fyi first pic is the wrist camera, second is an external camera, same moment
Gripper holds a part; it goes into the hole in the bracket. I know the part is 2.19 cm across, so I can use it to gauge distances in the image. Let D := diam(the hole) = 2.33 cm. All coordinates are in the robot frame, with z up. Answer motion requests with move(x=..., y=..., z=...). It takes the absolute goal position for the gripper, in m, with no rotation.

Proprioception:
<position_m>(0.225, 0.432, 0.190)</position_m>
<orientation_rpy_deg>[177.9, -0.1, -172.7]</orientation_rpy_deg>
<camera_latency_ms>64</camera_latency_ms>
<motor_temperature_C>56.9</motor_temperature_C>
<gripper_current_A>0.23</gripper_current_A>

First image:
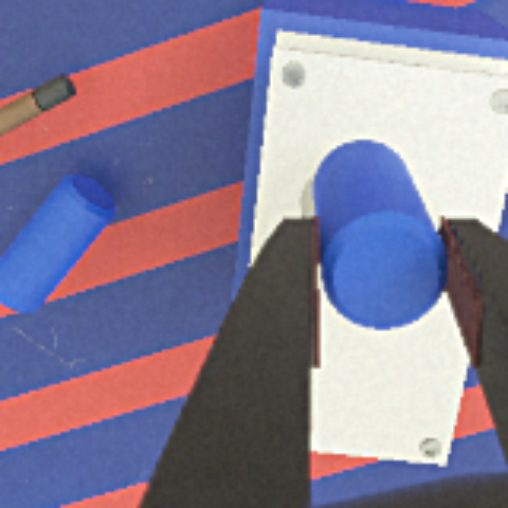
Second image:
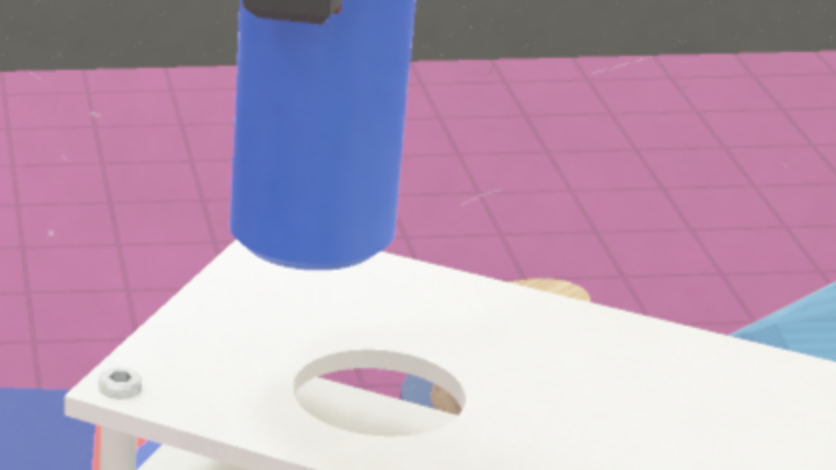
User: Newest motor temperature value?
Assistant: 56.9 C
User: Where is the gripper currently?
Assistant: (0.225, 0.432, 0.190)
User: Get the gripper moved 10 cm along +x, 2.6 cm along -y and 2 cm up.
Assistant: move(x=0.325, y=0.406, z=0.210)
